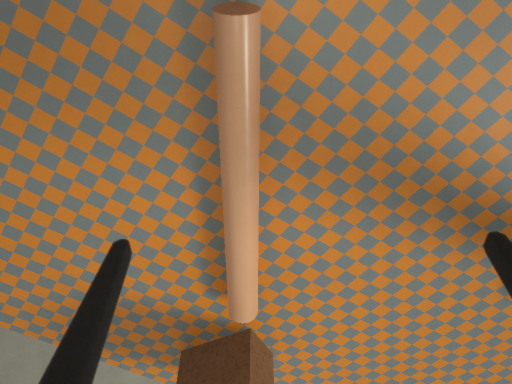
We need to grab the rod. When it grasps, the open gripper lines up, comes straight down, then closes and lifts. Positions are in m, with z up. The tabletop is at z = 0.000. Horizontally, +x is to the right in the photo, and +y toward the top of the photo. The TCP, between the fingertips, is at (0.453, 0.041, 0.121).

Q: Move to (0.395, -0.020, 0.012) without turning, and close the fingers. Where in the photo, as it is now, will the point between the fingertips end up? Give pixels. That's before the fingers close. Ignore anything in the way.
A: (165, 182)

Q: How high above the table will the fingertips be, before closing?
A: 0.012 m

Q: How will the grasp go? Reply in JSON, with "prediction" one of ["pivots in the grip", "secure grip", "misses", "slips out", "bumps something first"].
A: {"prediction": "bumps something first"}

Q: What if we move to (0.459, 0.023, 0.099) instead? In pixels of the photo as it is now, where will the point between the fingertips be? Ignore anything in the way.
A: (315, 238)

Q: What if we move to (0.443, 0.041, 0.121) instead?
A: (262, 243)

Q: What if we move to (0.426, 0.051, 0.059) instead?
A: (209, 93)

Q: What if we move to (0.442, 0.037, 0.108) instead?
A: (258, 221)

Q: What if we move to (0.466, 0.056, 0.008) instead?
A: (315, 29)

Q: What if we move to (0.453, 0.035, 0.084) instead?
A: (292, 176)

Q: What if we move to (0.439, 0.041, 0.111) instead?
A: (245, 215)
